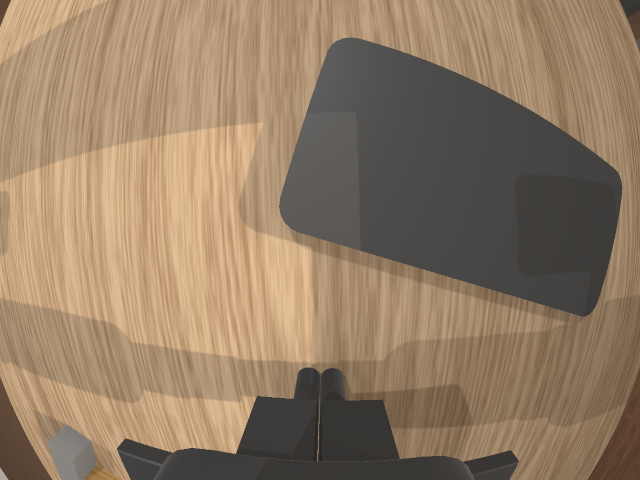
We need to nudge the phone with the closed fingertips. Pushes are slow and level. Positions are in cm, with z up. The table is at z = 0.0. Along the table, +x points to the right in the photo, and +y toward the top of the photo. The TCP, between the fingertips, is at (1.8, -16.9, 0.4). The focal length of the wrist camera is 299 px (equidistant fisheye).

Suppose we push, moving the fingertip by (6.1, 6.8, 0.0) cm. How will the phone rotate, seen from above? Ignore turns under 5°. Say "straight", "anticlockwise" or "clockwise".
straight

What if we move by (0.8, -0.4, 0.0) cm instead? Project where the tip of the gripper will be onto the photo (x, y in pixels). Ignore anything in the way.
(340, 392)
